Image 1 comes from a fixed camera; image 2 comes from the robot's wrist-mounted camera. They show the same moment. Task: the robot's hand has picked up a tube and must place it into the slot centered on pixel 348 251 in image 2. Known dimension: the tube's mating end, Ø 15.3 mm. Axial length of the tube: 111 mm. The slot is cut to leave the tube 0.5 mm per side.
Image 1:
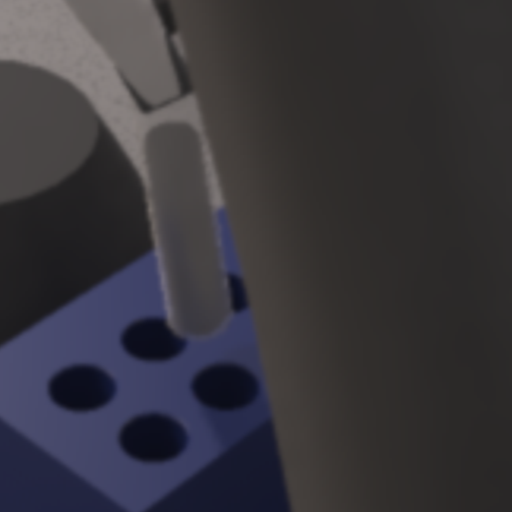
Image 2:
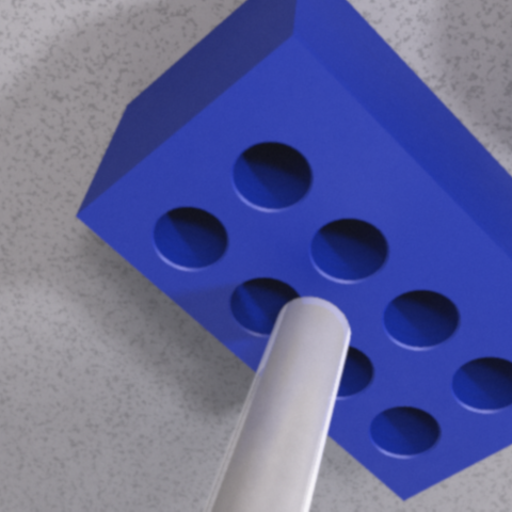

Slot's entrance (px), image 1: (154,338)
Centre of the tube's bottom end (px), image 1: (200,318)
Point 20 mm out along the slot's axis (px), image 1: (154,275)
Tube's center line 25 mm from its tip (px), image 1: (189,249)
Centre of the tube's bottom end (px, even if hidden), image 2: (314,326)
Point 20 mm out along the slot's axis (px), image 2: (350,313)
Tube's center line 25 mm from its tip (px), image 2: (290,403)
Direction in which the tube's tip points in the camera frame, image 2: [0.27, -0.33, 0.91]
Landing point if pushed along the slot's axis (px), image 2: (315,290)
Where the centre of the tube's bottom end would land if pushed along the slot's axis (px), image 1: (200,356)
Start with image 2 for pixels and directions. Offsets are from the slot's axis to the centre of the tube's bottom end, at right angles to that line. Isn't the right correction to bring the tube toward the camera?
Yes
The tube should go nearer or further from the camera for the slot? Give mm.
Nearer, 10.6 mm.
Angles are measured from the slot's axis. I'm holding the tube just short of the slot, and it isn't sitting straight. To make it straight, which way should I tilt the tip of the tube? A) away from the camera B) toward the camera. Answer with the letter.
B
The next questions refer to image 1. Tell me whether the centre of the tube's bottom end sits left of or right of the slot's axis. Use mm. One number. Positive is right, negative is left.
11.1
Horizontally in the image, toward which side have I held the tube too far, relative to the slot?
The right.
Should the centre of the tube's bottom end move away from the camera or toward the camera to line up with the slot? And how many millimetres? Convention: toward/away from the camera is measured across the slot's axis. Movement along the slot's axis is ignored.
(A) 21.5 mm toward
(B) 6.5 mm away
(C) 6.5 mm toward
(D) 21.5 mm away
B
